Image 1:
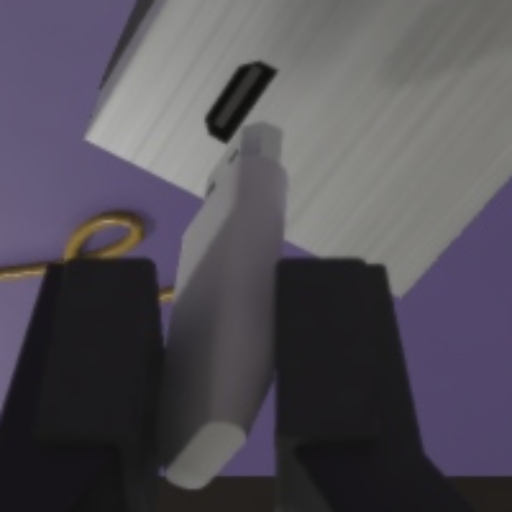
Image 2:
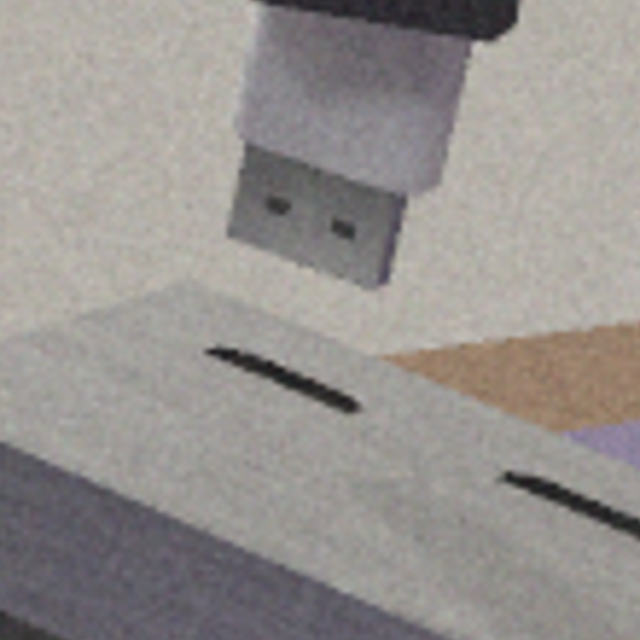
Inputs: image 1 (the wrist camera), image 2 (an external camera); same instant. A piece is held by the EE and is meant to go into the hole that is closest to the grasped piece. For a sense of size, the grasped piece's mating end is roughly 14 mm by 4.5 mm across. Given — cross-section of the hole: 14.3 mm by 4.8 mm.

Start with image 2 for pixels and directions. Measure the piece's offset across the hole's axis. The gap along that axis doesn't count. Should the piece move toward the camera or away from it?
away

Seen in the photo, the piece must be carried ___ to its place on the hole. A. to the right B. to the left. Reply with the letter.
A

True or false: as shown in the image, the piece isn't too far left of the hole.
False

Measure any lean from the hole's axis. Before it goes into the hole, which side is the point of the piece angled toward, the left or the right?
It's angled toward the right.

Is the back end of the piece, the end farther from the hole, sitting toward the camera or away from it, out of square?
Toward the camera

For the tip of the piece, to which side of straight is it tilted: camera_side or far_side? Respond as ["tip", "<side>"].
["tip", "far_side"]
